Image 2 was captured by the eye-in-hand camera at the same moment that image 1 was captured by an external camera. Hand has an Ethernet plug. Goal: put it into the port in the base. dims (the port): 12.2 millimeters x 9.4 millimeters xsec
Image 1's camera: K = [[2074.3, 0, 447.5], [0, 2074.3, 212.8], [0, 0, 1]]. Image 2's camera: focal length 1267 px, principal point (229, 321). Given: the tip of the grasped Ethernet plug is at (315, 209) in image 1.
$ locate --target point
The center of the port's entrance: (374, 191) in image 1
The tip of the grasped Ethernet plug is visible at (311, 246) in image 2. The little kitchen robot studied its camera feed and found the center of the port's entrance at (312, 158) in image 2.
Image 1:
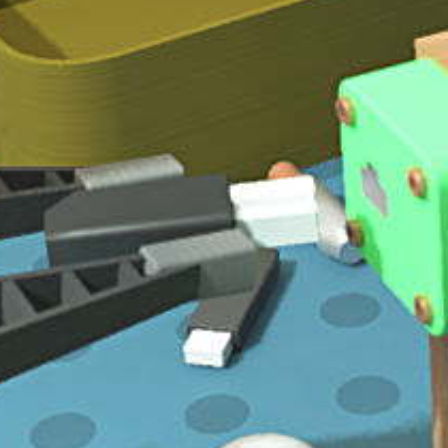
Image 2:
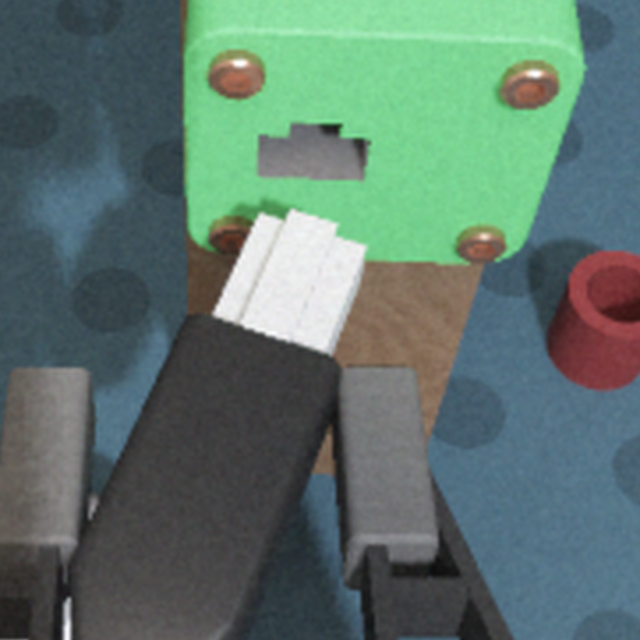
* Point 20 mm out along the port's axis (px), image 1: (275, 220)
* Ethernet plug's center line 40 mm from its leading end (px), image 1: (98, 234)
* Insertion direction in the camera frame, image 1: [0.89, -0.27, 0.37]
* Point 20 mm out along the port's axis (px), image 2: (312, 310)
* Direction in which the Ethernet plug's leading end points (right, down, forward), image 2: [0.35, -0.79, 0.50]
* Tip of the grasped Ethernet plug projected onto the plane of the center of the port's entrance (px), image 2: (311, 158)
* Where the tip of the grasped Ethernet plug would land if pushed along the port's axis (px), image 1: (373, 191)

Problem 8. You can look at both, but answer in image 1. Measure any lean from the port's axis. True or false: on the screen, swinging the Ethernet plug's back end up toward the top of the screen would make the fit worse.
True

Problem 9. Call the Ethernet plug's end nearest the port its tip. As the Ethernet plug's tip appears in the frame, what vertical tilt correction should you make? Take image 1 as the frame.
Tip tilted up

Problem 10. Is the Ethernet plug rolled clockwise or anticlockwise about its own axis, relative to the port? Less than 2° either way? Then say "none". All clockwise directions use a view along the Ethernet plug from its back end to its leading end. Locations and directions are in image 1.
none

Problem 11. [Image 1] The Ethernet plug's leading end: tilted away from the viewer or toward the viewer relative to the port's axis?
Toward

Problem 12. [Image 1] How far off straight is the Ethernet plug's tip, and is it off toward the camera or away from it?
16°, toward the camera
